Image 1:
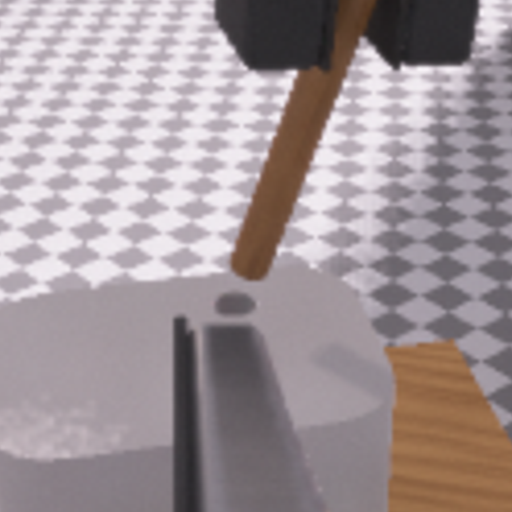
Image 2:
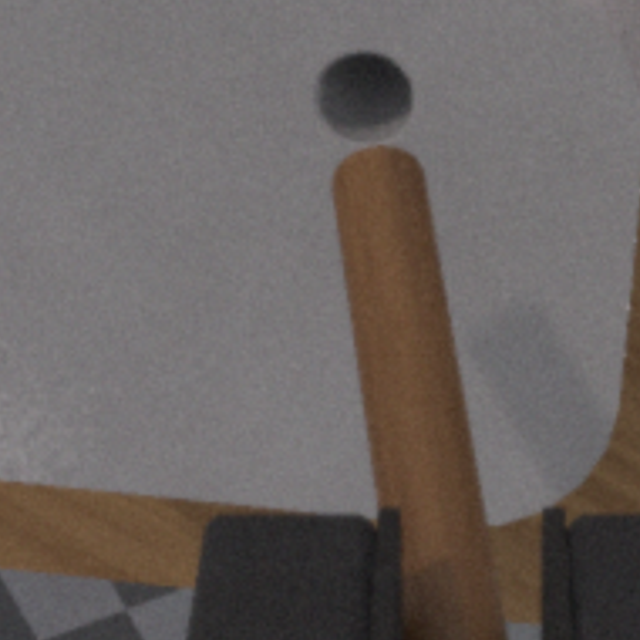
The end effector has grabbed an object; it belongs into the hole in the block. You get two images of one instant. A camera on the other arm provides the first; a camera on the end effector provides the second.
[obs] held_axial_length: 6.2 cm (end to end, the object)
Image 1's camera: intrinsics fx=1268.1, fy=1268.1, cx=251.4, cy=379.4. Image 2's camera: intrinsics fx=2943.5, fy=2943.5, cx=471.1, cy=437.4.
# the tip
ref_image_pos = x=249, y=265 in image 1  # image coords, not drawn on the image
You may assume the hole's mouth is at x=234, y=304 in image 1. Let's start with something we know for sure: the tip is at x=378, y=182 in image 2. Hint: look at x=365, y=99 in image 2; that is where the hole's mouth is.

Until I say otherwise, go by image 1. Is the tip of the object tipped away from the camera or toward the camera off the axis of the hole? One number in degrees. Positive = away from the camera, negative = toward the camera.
+15
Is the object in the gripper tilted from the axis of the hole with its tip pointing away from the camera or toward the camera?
Away
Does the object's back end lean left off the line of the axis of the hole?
No
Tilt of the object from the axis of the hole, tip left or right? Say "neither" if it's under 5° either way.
Left
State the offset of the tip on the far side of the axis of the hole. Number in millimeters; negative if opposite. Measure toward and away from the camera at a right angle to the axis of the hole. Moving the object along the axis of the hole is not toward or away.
-2
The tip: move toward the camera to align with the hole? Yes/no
No
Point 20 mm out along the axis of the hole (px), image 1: x=230, y=191
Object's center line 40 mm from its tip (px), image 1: x=328, y=55
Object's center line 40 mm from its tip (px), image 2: x=449, y=622
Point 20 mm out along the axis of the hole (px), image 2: x=326, y=211
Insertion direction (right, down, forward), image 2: [0.09, -0.45, 0.89]
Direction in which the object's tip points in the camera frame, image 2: [-0.13, -0.70, 0.71]
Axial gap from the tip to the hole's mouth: 8 mm
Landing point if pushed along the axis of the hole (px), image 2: x=392, y=137
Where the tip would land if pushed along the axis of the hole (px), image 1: x=250, y=311
